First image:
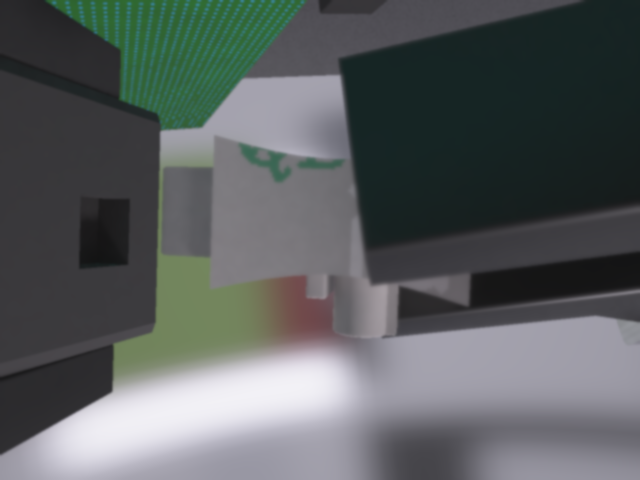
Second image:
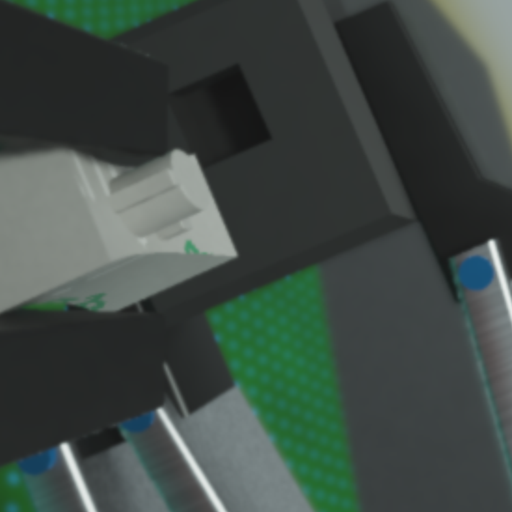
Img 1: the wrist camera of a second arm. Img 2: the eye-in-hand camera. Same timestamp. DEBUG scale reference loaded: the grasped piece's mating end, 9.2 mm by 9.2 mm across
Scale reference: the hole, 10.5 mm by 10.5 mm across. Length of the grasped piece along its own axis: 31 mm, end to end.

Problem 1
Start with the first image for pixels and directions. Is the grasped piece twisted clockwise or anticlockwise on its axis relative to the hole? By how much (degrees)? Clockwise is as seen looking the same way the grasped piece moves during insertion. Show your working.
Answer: Across its tip, its midline runs from (179, 250) to (181, 172)
Matched to the hole, that would run from (179, 250) to (182, 172)
So it's rolled about 1° anticlockwise
Final answer: 1° anticlockwise
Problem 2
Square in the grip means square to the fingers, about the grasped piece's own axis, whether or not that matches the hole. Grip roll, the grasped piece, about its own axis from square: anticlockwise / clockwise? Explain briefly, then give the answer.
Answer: Across its tip, its midline runs from (179, 250) to (181, 172)
Square in the fingers, that would run from (172, 247) to (188, 177)
So it's rolled about 24° anticlockwise
Final answer: Anticlockwise
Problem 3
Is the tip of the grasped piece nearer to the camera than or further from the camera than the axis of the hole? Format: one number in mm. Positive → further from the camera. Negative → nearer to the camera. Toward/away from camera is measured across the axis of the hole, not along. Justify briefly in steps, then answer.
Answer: The first image: tip at (180, 211), hole at (106, 231)
The second image: tip at (175, 235), hole at (218, 117)
Let g be the gap along the axis, d the offset away from the first image's camera, and s the offset downward in the first image
s ≈ -2.9 mm
In the first image it looks 7.7 mm out along the axis: 0.76 g + 0.65 d + 0.01 s = 7.7
In the second image it looks 12.8 mm across the axis (down is positive): -0.92 d - 0.4 s = 12.8
Solving: g = 21.0 mm, d = -12.7 mm
Final answer: -12.7
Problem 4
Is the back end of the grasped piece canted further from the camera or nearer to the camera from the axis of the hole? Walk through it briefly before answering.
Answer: If it were straight, the grasped piece would be seen about 57° from end-on
It's seen about 64° from end-on
Its back end leans 64 - 57 = 7° further from the camera, so its tip points nearer to the camera
Final answer: Further
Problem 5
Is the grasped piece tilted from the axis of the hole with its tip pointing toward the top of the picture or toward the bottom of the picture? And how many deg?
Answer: 1° up
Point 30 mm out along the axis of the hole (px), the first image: (295, 239)
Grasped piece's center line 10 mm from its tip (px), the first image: (266, 214)
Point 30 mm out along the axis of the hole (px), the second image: (108, 116)
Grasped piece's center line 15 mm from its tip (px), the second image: (103, 235)
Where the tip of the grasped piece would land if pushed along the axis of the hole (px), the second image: (240, 216)
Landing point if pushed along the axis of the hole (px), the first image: (35, 208)
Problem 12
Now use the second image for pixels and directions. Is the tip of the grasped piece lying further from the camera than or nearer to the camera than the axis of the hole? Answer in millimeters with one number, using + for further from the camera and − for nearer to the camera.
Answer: -0.5
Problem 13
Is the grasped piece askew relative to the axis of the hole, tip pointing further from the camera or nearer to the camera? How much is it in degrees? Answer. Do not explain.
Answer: 1° nearer
